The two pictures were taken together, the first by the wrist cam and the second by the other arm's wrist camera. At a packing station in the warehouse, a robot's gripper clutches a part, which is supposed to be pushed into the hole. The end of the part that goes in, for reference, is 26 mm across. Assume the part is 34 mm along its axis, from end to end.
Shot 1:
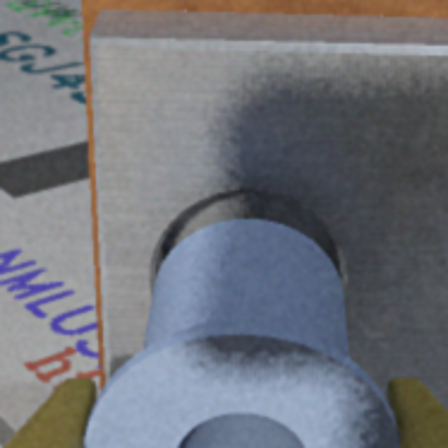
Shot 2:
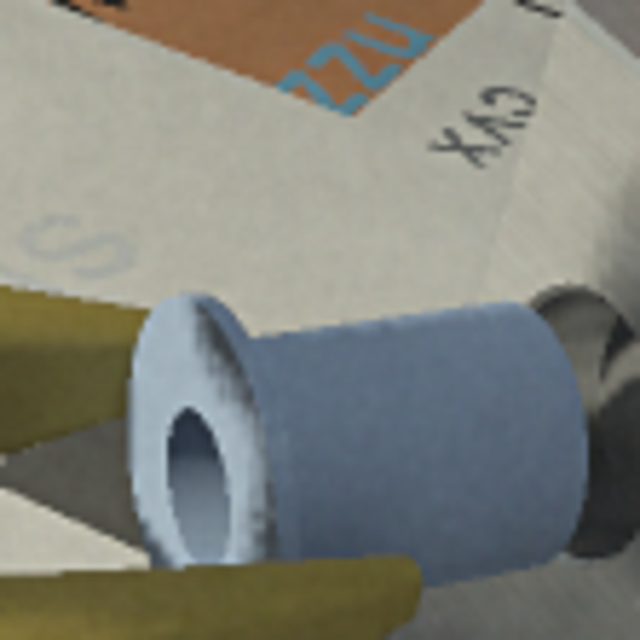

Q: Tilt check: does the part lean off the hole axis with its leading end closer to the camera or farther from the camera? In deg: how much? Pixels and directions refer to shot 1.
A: closer, 2.2 deg
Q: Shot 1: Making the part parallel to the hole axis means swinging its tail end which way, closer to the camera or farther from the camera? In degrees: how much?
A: closer, 2.2 deg
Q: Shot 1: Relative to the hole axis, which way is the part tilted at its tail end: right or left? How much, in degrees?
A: left, 1.5 deg
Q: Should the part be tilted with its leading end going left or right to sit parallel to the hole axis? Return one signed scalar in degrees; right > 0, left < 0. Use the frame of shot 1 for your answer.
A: -1.5
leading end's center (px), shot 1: [248, 304]
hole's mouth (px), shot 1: [248, 280]
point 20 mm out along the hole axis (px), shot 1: [249, 356]
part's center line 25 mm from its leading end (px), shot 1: [243, 417]
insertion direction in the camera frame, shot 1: [0.00, -0.51, 0.86]
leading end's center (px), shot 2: [513, 436]
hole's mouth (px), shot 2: [571, 428]
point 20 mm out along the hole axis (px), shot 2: [397, 455]
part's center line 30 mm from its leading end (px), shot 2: [235, 483]
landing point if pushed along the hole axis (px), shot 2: [571, 427]
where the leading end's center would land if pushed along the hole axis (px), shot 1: [247, 280]
